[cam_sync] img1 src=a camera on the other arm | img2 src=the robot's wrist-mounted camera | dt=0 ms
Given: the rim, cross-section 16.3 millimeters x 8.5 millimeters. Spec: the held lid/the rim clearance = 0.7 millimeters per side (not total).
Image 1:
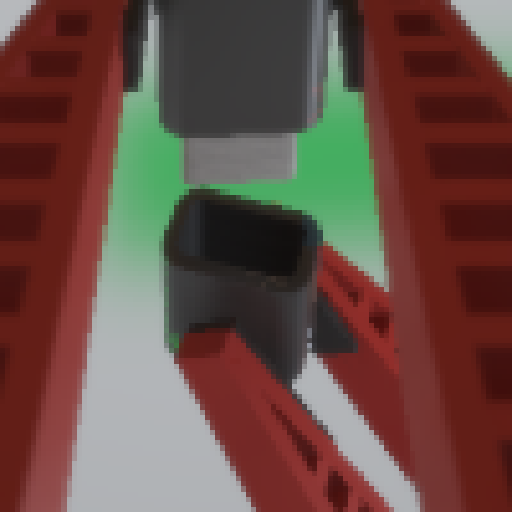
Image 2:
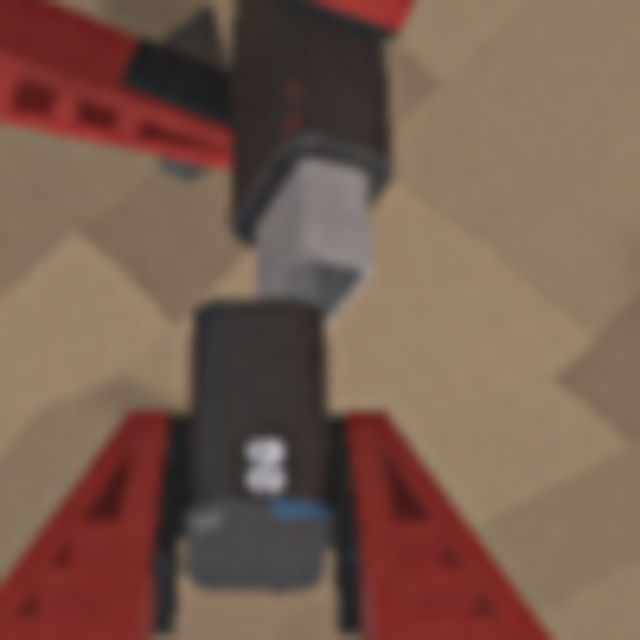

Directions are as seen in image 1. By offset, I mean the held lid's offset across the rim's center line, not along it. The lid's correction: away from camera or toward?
Away from the camera.
